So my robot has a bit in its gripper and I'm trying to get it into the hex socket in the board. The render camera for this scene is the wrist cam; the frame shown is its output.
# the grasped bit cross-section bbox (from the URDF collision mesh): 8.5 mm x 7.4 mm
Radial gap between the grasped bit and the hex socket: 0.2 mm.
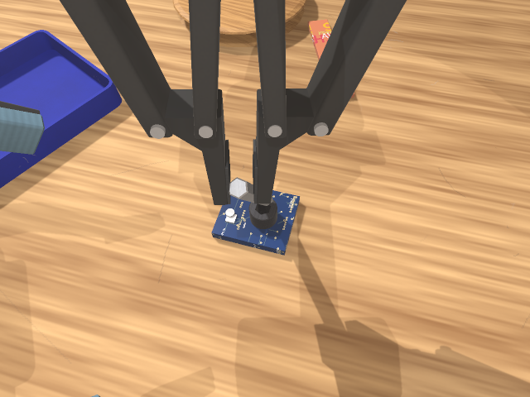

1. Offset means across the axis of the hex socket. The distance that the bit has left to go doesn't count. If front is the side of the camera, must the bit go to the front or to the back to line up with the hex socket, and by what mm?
To the front, 3.8 mm.

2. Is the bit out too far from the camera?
Yes

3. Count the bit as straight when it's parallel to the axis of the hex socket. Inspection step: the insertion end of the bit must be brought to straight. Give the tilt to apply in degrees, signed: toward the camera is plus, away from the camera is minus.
27°

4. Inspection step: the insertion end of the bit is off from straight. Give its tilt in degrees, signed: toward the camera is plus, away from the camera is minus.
-27°

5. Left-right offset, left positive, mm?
-2.1 mm

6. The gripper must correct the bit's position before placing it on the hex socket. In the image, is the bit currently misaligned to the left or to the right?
To the right

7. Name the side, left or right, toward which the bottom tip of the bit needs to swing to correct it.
left

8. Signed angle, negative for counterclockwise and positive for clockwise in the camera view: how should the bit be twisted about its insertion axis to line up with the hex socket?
19°

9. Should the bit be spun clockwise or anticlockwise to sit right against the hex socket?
clockwise
